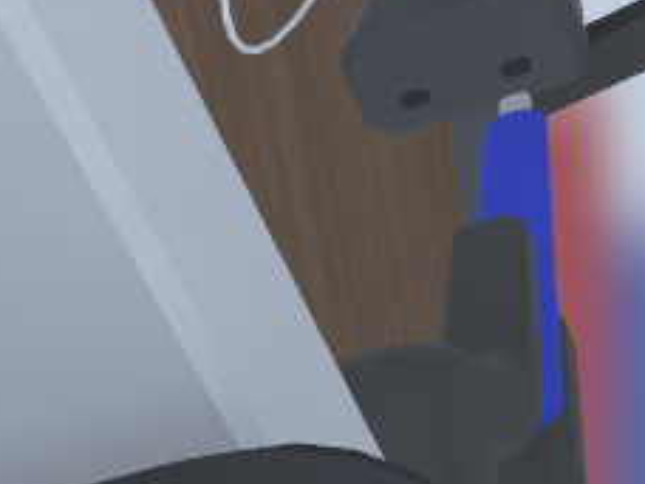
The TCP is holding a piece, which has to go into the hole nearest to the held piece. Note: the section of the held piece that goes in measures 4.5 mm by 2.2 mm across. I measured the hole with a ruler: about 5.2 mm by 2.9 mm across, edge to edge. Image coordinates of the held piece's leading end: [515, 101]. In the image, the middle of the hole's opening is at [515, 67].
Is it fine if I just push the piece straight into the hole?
Yes. It's lined up and straight, so slide it straight in.
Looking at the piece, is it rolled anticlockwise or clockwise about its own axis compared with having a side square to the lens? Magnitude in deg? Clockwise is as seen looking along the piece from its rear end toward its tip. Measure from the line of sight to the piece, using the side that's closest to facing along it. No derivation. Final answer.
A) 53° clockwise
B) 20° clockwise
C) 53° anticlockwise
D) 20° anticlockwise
D
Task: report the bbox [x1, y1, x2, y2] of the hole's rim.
[499, 56, 532, 78]
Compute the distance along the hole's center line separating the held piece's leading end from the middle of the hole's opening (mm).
10
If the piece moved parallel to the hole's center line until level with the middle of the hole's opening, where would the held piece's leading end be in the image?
[515, 67]
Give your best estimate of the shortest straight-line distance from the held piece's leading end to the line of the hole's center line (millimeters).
0
